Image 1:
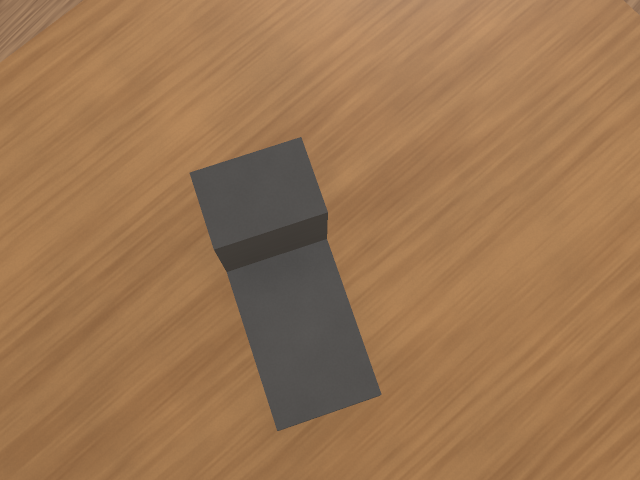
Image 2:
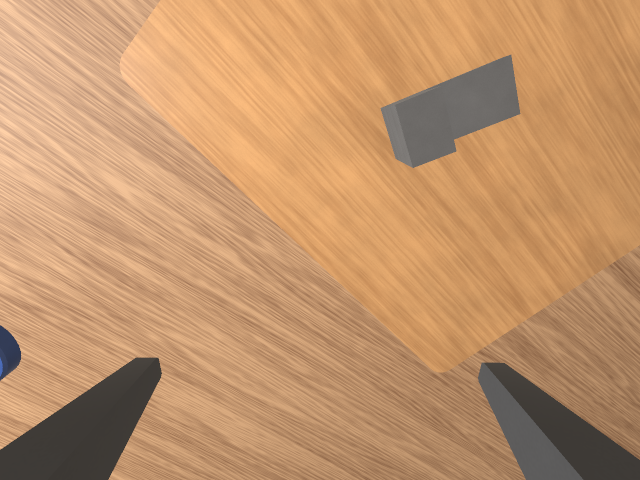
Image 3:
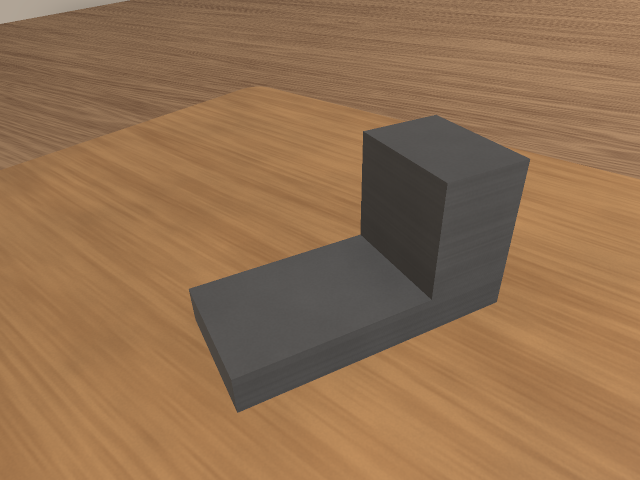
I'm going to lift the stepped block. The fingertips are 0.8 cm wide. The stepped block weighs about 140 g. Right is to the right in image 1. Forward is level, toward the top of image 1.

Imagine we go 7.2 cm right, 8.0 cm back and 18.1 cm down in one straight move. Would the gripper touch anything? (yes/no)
no
